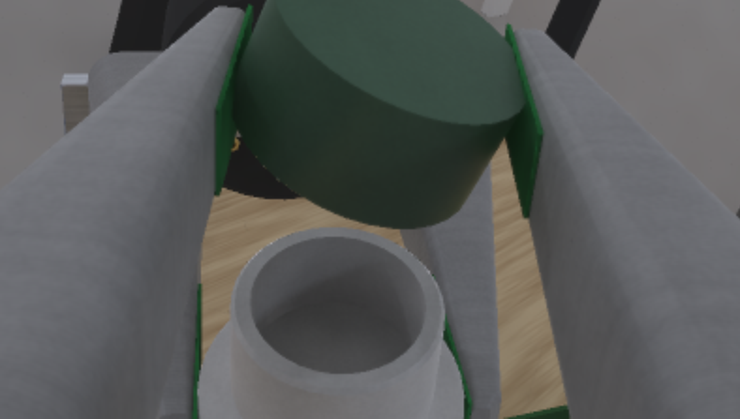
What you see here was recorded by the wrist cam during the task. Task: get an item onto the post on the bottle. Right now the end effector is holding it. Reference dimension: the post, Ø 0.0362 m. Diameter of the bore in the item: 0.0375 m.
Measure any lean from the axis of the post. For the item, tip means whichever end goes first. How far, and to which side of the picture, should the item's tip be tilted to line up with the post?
18.9° to the right
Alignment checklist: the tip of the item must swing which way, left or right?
right
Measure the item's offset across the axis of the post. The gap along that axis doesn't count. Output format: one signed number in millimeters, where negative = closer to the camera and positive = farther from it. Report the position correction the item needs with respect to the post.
-4
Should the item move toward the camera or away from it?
toward
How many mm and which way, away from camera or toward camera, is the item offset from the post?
4 mm away from the camera.
